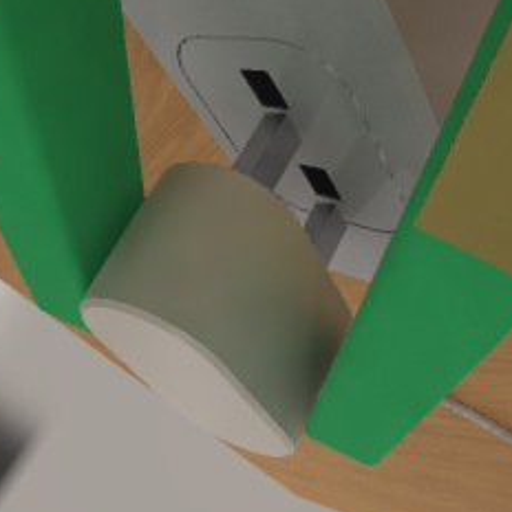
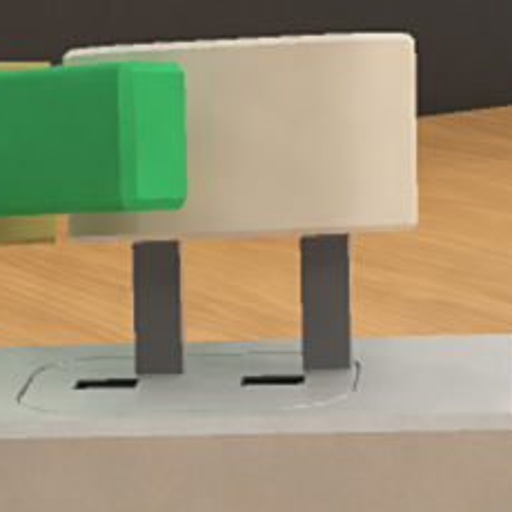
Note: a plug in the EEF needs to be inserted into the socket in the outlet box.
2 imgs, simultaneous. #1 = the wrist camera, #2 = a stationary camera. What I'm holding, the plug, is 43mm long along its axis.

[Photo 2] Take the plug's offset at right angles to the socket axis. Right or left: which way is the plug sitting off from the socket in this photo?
right

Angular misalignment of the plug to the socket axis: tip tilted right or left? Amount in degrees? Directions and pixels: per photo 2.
0°

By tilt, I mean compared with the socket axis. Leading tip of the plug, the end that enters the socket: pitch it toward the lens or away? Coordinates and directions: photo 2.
Away

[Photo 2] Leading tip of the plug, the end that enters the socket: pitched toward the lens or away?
Toward the lens

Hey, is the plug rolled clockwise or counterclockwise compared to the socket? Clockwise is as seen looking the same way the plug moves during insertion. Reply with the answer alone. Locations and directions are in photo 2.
clockwise

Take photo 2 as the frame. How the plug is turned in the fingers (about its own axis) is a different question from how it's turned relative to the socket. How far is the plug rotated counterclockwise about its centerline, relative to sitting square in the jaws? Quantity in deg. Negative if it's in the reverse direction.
31
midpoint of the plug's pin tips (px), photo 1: (310,171)
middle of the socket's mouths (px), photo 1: (294,138)
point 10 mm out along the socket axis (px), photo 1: (260,182)
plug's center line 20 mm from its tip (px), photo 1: (259,264)
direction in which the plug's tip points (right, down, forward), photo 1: [0.43, -0.87, 0.24]
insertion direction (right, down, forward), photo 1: [0.55, -0.82, 0.14]
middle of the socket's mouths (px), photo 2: (189,382)
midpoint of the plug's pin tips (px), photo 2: (244,374)
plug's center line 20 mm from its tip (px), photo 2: (240,222)
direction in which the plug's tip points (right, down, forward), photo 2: [0.04, 0.99, 0.12]
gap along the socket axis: 0.8 mm
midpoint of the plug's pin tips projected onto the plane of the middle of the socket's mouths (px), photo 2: (244,380)
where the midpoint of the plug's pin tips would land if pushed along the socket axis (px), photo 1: (313,168)

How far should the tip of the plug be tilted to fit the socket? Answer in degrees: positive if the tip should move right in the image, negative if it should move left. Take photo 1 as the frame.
+6°
